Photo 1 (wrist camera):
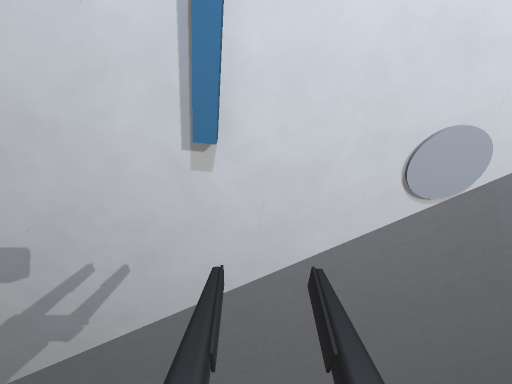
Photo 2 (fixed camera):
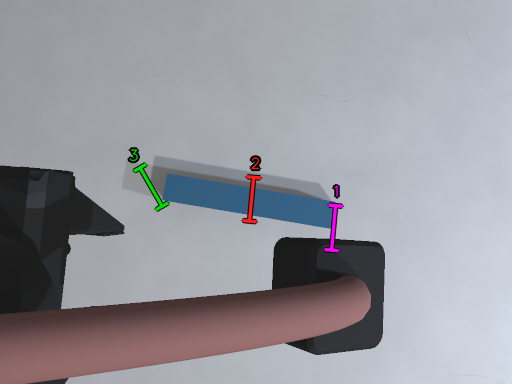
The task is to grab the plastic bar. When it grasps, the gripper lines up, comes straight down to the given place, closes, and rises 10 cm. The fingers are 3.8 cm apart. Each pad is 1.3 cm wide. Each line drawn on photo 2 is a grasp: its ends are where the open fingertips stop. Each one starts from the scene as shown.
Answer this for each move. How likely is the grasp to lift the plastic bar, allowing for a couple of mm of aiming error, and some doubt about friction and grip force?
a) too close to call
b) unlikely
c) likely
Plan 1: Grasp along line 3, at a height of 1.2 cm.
b
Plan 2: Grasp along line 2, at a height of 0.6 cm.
c
